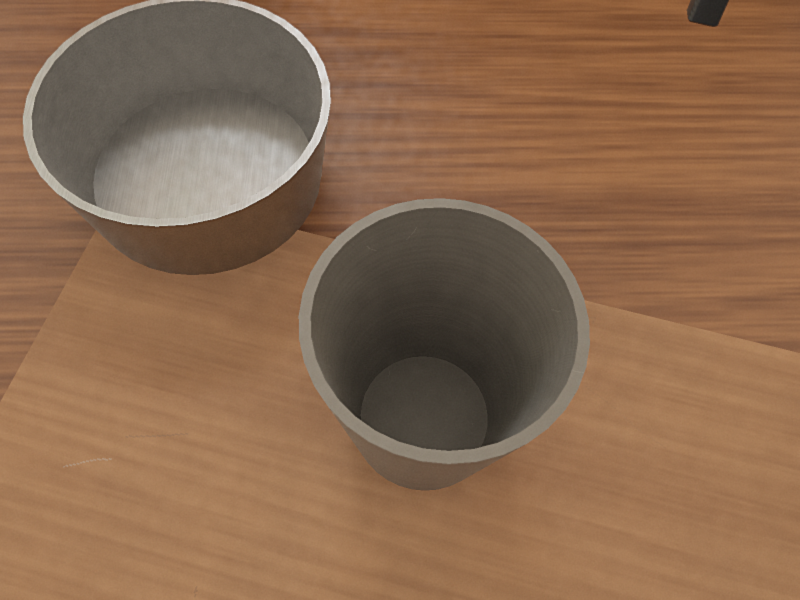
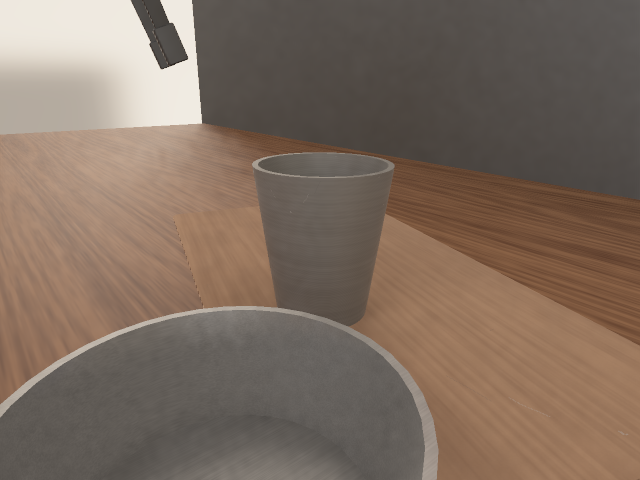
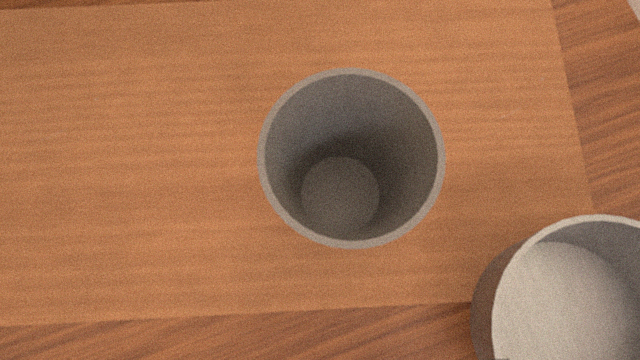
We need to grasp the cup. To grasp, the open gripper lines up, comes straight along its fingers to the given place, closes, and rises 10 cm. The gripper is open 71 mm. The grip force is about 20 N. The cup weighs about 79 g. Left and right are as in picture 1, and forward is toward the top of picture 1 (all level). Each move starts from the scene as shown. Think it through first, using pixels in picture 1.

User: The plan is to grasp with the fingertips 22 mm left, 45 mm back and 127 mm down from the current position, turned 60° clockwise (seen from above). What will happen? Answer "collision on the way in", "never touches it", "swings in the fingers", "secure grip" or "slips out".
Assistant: Open fingertips: [421, 252] and [468, 405]
Their height above the table: 26 mm
Way in: a finger hits the cup at [584, 310].
Answer: collision on the way in

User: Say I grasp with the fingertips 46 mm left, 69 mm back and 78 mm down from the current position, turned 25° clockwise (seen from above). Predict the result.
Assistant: Open fingertips: [311, 264] and [470, 395]
Their height above the table: 75 mm
Way in: clear.
The fingers overlap it by 26 mm from their tips.
Width at the pads: 4 mm
Once gripped, the pads press on it head-on.
Weight: about 79 g
Center of mass: [431, 380]
The pads can hold that.
Answer: It's held firmly, and lifts cleanly.
